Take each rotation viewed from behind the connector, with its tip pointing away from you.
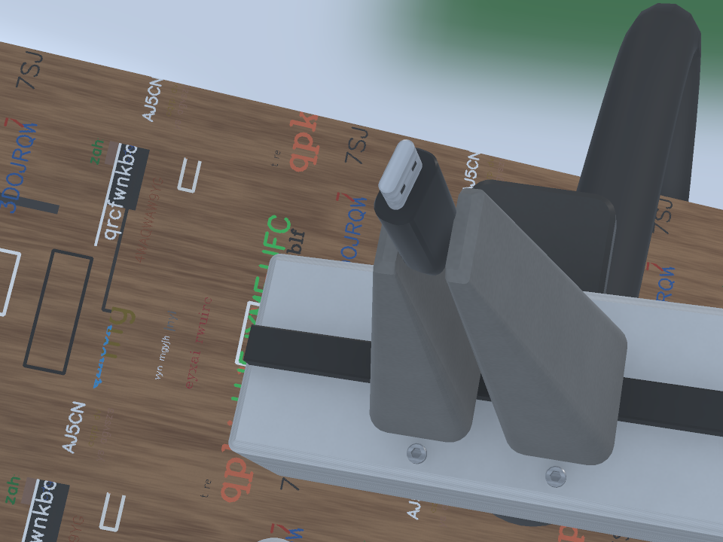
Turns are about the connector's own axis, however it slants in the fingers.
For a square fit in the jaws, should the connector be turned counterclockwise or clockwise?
clockwise

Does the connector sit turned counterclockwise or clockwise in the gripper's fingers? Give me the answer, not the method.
counterclockwise
